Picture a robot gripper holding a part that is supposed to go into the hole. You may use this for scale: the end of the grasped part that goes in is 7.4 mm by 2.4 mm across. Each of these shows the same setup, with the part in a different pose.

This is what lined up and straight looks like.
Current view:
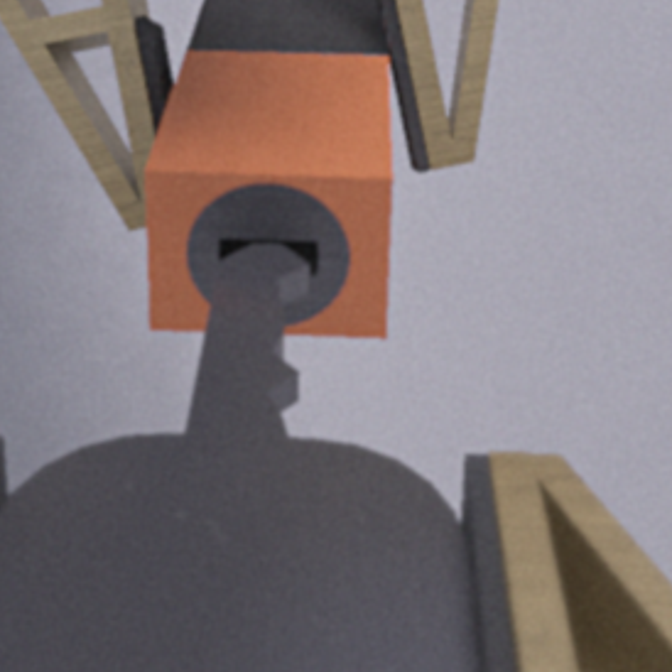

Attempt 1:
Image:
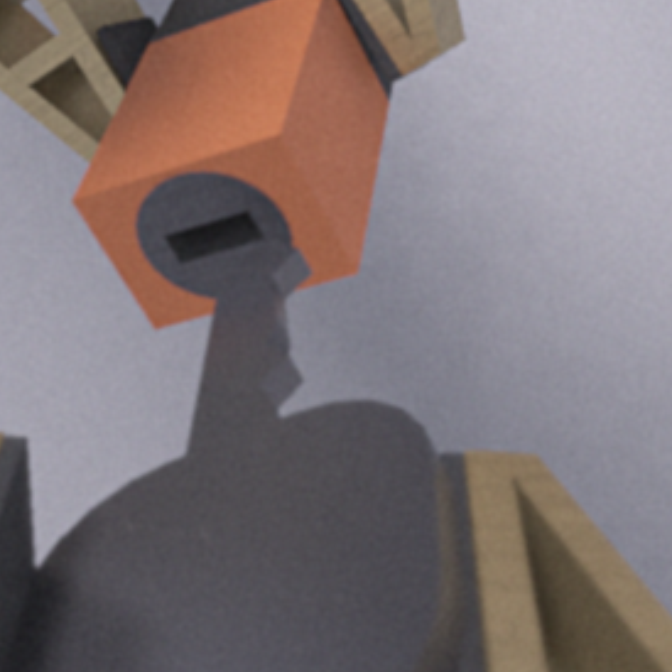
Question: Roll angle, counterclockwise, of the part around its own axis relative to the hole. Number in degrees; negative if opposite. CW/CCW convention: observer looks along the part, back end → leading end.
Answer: 1
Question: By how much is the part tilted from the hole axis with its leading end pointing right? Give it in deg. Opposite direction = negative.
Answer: -4
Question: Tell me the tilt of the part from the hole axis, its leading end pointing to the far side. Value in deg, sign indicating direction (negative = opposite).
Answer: 11
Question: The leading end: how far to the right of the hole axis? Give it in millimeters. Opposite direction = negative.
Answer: 5
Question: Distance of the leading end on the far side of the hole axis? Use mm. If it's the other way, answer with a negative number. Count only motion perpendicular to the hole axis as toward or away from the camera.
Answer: -2
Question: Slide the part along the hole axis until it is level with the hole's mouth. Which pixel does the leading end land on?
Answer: [274, 239]
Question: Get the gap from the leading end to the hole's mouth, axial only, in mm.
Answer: 2

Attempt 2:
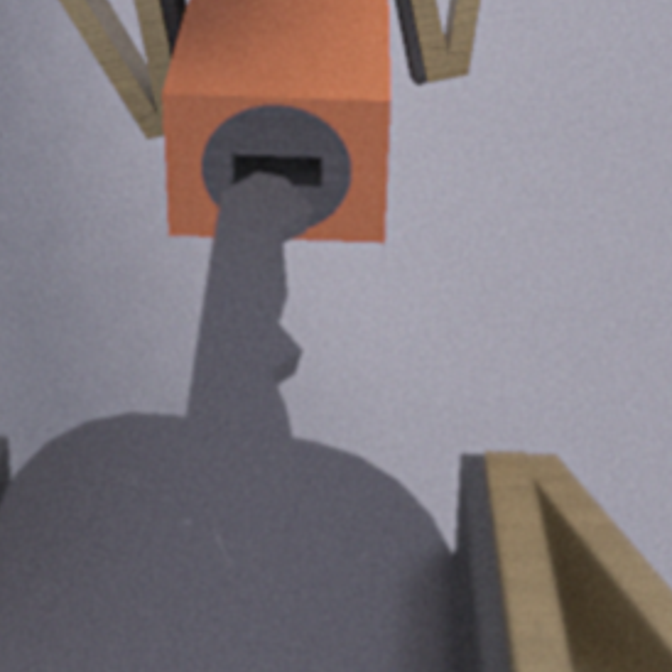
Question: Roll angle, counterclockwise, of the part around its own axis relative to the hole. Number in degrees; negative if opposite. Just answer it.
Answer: -13
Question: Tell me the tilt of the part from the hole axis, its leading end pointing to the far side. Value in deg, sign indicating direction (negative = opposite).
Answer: -7
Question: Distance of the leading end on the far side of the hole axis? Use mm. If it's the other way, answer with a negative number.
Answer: -6
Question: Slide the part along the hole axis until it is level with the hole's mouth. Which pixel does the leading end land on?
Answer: [278, 112]
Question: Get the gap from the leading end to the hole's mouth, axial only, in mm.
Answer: 12
